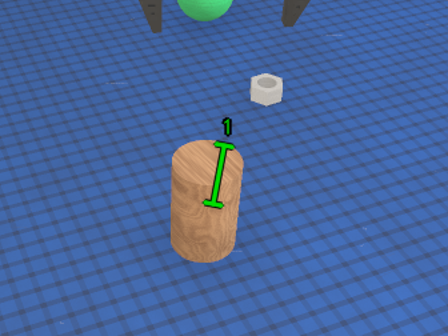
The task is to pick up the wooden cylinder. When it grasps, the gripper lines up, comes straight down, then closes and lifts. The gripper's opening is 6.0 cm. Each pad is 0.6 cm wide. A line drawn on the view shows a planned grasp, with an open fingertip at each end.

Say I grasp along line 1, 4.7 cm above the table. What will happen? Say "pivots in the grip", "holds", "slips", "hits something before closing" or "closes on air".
hits something before closing
